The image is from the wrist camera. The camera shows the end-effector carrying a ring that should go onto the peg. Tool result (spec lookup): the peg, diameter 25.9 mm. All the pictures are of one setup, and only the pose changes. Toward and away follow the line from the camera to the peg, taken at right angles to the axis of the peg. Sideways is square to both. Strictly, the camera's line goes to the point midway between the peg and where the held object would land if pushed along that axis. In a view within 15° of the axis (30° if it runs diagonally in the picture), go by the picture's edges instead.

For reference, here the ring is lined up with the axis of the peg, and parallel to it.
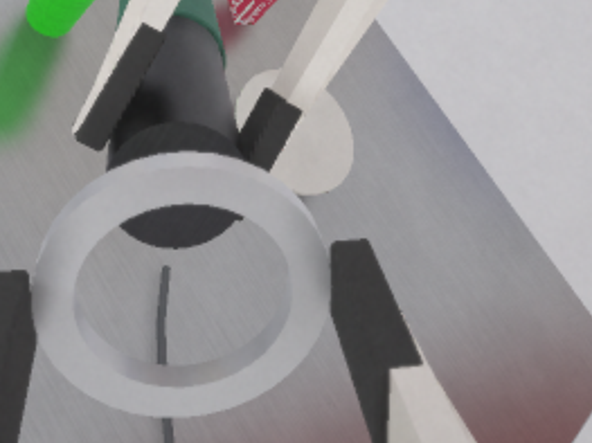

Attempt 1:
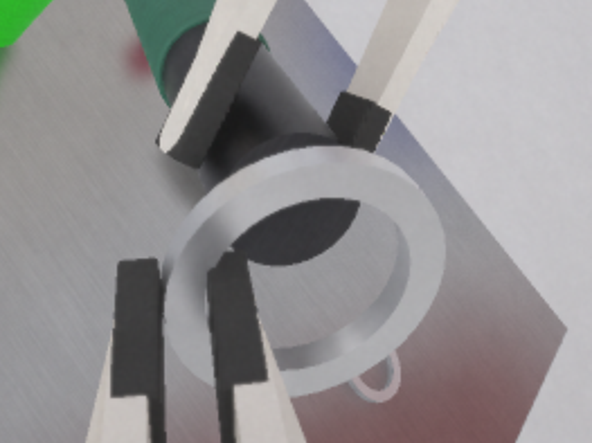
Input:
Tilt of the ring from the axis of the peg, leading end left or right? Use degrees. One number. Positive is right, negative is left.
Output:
2

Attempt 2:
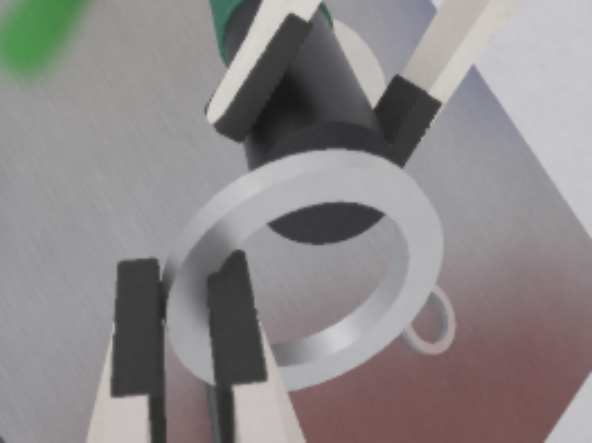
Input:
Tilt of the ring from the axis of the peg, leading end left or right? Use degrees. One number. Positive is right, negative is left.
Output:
-9
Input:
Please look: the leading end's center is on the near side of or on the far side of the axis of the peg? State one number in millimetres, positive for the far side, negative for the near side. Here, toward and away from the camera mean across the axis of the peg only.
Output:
-2.6

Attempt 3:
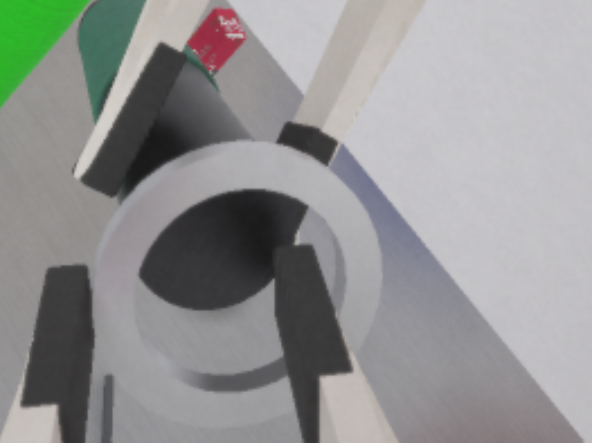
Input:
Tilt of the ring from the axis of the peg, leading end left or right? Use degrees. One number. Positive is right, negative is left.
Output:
0
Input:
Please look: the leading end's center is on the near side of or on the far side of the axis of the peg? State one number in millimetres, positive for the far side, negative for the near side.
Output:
6.9
